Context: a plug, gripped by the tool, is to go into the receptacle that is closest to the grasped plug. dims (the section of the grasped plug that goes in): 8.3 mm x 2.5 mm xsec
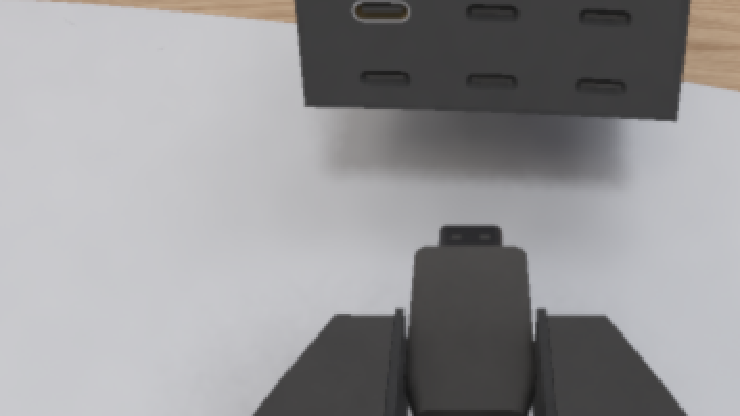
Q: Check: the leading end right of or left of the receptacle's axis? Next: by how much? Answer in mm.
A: Right, 0.4 mm

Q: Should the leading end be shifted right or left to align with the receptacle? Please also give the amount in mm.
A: Left, 0.4 mm

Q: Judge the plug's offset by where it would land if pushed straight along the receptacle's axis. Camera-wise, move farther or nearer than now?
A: Nearer

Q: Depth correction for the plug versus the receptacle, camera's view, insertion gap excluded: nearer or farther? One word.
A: nearer

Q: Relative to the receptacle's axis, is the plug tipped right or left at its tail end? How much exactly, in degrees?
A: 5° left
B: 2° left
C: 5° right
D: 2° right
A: C

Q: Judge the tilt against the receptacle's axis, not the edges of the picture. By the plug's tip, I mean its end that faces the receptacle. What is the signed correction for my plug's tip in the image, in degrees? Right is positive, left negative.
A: 5°

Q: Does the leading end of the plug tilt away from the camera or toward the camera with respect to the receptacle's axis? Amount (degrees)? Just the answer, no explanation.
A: Away, 2°

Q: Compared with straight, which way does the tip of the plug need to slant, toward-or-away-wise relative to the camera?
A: Toward the camera
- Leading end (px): x=470, y=231
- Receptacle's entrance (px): x=492, y=82
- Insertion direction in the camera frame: [0.13, -0.60, 0.79]
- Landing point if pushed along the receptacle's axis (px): x=492, y=95
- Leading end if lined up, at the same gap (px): x=470, y=215
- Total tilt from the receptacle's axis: 5°
